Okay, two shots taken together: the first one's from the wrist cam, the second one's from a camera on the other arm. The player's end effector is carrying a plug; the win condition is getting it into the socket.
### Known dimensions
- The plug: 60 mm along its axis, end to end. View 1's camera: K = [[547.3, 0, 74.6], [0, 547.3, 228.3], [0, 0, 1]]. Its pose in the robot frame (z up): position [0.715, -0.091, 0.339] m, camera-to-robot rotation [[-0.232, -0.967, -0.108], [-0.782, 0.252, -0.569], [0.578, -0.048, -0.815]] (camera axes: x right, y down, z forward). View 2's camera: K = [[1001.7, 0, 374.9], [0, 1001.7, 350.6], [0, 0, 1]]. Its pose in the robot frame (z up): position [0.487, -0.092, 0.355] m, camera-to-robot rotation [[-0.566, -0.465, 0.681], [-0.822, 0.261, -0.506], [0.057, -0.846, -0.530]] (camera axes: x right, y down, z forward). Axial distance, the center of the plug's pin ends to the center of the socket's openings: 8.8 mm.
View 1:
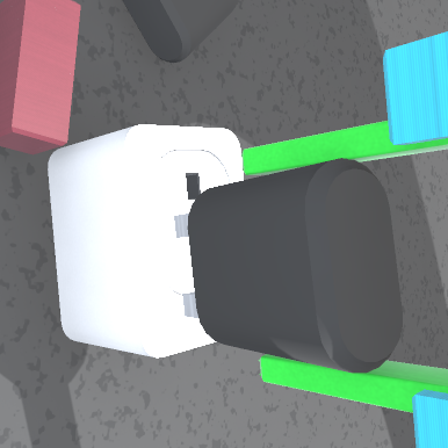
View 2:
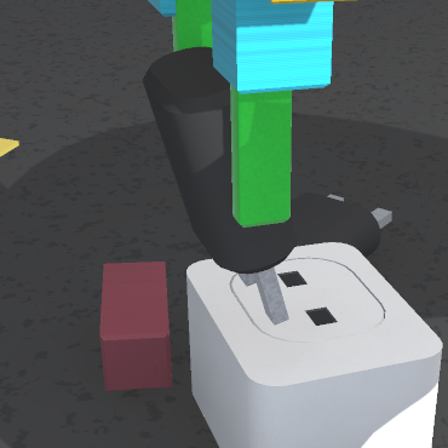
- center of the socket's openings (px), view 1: [196, 221]
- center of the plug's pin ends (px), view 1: [184, 265]
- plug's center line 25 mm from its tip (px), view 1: [240, 265]
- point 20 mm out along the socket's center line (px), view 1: [250, 217]
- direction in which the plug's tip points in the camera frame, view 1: [-0.35, 0.06, 0.93]
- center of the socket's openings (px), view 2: [306, 297]
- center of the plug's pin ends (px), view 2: [263, 298]
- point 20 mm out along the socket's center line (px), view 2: [307, 230]
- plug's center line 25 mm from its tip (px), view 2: [237, 211]
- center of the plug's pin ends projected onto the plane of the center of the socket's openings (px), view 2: [263, 327]
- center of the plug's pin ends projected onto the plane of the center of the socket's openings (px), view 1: [162, 264]
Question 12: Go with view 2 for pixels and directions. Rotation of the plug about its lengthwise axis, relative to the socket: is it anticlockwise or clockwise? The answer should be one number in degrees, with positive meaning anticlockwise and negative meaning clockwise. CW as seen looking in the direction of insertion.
0.0
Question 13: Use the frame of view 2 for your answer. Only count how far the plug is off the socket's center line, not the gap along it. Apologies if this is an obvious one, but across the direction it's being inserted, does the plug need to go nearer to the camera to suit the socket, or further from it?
further
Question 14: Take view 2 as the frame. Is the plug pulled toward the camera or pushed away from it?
pulled
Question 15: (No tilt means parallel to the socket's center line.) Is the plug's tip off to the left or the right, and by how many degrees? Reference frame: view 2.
The right, 14.3°
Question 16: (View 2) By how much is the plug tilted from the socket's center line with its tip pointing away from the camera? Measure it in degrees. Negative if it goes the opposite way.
3.1
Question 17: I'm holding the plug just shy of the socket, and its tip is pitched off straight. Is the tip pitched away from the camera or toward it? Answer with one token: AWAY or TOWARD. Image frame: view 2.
AWAY
